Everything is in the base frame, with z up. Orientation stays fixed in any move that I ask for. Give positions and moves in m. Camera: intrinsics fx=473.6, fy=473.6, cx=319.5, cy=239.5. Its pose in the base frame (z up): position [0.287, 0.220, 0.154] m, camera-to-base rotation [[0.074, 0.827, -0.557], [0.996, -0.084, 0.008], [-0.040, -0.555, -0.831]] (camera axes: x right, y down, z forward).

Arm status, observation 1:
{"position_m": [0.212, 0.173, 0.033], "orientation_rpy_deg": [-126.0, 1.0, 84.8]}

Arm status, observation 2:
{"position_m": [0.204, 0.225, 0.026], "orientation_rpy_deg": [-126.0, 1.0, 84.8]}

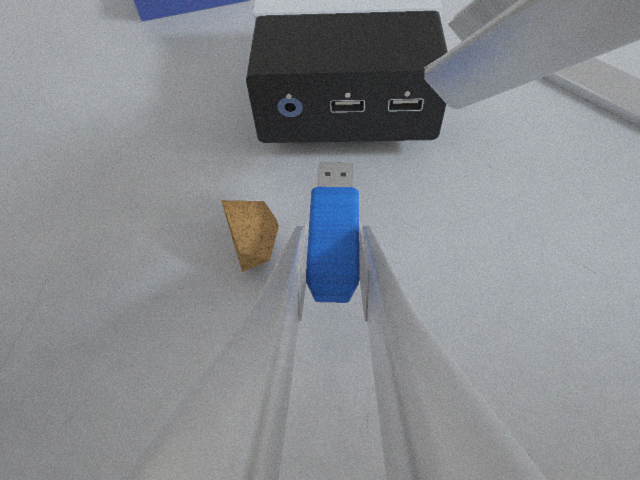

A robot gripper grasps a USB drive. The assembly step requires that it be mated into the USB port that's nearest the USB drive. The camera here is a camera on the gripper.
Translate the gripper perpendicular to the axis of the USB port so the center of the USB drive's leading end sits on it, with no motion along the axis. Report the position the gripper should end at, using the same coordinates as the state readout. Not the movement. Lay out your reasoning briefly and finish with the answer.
Now at [0.204, 0.225, 0.026]
Move by [0.000, 0.005, 0.000]
x: 0.204 + 0.000 = 0.204
y: 0.225 + 0.005 = 0.230
z: 0.026 + 0.000 = 0.026
So: [0.204, 0.230, 0.026]
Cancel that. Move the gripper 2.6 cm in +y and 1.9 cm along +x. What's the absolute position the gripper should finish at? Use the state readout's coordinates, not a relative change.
[0.223, 0.251, 0.026]
